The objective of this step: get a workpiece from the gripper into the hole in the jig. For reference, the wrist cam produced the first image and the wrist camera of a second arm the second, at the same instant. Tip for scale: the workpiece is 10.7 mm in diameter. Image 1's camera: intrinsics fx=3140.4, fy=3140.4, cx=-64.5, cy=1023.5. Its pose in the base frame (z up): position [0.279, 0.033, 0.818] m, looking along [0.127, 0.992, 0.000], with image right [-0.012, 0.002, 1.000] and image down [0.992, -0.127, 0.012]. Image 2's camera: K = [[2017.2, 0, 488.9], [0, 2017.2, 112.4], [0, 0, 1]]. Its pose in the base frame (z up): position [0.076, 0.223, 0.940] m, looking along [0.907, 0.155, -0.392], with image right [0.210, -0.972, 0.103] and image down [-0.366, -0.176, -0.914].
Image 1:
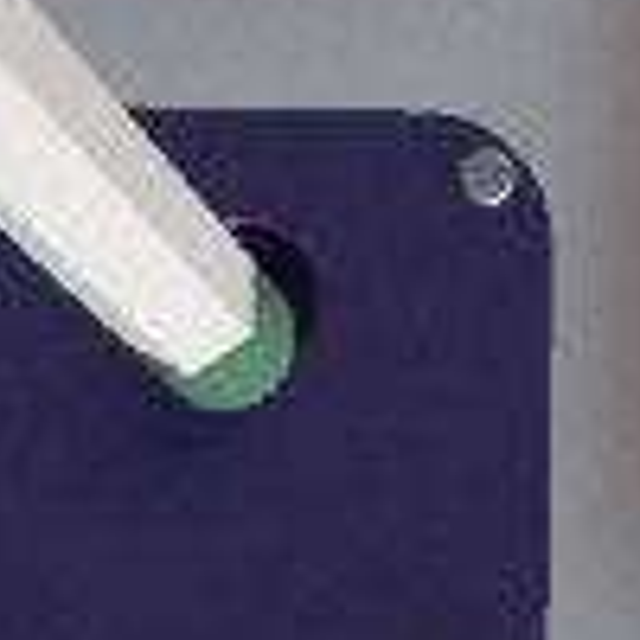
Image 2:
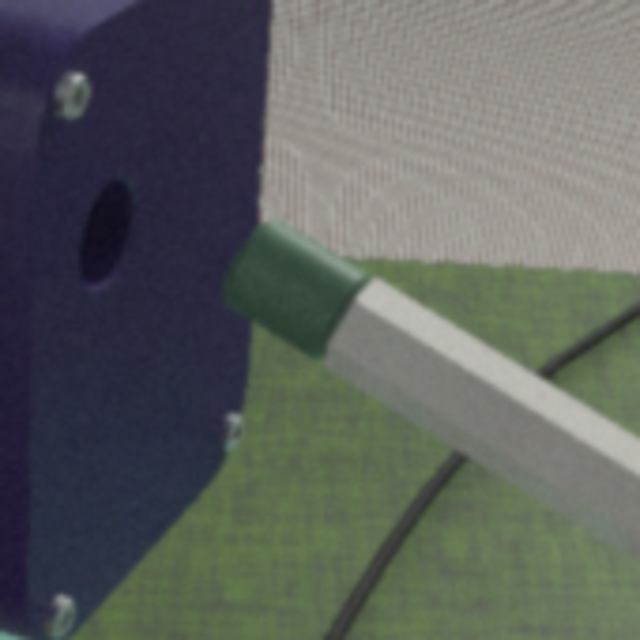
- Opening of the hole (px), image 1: (247, 294)
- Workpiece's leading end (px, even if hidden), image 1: (230, 344)
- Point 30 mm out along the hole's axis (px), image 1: (289, 195)
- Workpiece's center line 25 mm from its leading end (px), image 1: (148, 260)
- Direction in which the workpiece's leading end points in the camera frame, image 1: [0.31, 0.03, 0.95]
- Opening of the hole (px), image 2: (109, 233)
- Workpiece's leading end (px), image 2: (245, 257)
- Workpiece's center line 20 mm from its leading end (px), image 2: (405, 356)
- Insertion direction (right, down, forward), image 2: [-0.94, -0.22, 0.27]
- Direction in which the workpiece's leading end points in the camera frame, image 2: [-0.85, -0.50, 0.15]
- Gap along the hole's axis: 12.4 mm
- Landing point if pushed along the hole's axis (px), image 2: (140, 229)
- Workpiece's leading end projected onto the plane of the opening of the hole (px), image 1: (215, 377)
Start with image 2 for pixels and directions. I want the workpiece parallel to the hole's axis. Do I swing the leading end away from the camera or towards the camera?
Away
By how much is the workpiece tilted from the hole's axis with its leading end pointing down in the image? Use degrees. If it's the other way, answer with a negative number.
-16
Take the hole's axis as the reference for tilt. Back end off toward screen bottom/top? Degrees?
Toward screen bottom, 16°
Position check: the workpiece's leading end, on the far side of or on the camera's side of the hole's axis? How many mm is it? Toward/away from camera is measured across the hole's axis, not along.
7.1 mm to the far side
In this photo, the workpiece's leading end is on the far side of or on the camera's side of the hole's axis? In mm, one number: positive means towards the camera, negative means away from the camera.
-7.1
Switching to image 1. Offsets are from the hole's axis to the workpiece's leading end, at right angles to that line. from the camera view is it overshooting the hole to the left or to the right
to the left
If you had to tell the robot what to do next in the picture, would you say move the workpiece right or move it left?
I'd say move it right.
